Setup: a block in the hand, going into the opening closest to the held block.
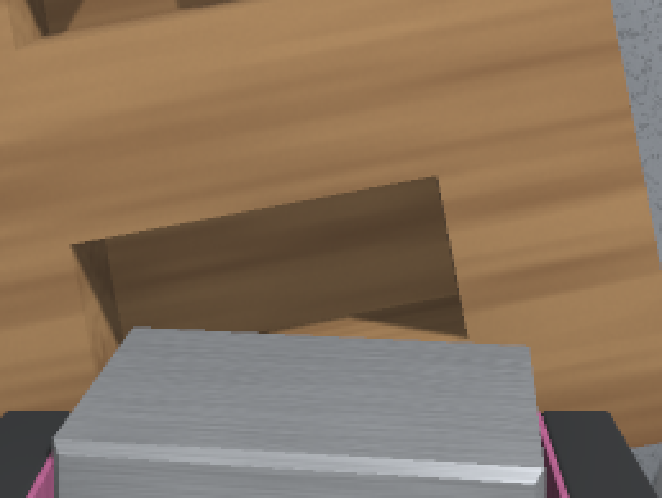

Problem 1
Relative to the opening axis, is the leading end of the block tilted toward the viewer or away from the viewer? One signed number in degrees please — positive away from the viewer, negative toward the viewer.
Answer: -2
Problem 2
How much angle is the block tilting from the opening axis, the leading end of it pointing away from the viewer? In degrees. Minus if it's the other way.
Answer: -2
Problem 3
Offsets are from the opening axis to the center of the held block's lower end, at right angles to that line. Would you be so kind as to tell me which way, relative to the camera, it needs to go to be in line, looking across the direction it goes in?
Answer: Toward the camera
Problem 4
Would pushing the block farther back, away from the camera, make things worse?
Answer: Yes
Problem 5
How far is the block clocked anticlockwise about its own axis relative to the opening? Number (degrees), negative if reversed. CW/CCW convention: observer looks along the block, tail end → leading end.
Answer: -11
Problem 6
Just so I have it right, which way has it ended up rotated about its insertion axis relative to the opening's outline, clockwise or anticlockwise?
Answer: Clockwise
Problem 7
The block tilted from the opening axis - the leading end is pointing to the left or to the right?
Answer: right
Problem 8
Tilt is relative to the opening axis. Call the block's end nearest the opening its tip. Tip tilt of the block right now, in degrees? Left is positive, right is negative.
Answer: -6°
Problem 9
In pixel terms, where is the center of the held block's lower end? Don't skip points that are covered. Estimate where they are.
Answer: (328, 417)
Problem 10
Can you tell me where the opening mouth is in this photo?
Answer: (269, 291)
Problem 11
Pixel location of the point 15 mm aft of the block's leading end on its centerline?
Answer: (309, 493)
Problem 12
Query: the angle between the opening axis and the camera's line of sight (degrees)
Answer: 23 degrees
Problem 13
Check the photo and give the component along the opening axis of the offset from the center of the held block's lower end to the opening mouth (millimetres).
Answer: 9.5 mm
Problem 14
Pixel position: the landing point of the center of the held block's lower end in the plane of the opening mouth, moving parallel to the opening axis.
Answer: (331, 379)
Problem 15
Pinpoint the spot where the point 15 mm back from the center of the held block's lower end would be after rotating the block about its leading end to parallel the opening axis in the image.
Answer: (323, 491)
